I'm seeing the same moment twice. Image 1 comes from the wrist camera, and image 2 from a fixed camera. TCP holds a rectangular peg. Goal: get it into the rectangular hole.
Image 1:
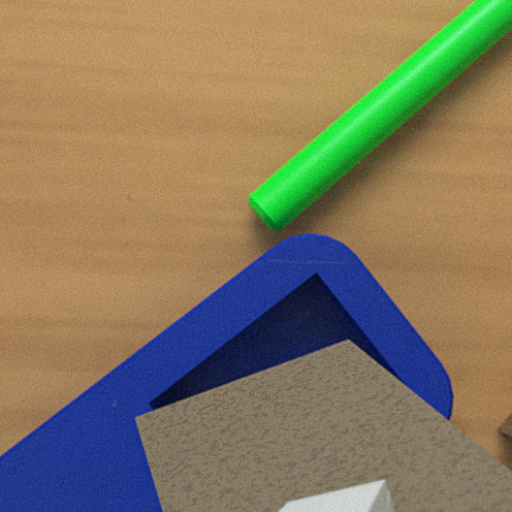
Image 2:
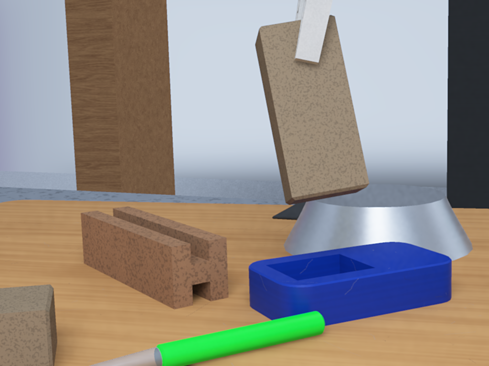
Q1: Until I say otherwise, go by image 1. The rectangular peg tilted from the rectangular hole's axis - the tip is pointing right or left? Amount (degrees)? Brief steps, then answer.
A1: Tip at [266, 447]
10 mm back along its center line: [281, 471]
If it were straight, that would be at [265, 456]
The difference has a component of 15.9 px right
At about 7.58 px/mm, that's 15.9 / 7.58 = 2.1 mm
Its back end leans asin(2.1 / 10) = 12° that way, so its tip points left
=> Left, 12°

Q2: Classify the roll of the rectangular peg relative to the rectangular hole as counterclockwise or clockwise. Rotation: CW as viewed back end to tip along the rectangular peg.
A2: Clockwise

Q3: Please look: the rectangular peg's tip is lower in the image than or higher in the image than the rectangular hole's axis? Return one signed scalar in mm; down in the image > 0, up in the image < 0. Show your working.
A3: Tip at [266, 447], rectangular hole at [283, 399]
Gap along the axis ≈ 28.0 mm
Pushed straight in, it lands at [267, 428]
Its miss has a component of 29.8 px down in the image
Scale that way ≈ 5.98 px/mm
Offset = 29.8 / 5.98 = 5.0 mm
=> 5.0

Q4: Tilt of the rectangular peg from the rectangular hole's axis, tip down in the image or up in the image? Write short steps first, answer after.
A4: Tip at [266, 447]
10 mm back along its center line: [281, 471]
If it were straight, that would be at [265, 456]
The difference has a component of 16.3 px down in the image
At about 7.62 px/mm, that's 16.3 / 7.62 = 2.1 mm
Its back end leans asin(2.1 / 10) = 12° that way, so its tip points up in the image
=> Up
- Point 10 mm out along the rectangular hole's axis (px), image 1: [283, 403]
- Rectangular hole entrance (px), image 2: [319, 266]
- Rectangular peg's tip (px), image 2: [326, 196]
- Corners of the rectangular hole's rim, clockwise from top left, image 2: [265, 265], [339, 253], [375, 267], [297, 280]
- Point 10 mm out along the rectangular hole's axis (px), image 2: [319, 242]
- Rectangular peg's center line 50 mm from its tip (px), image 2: [303, 77]
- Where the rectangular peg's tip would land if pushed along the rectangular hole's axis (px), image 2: [327, 263]
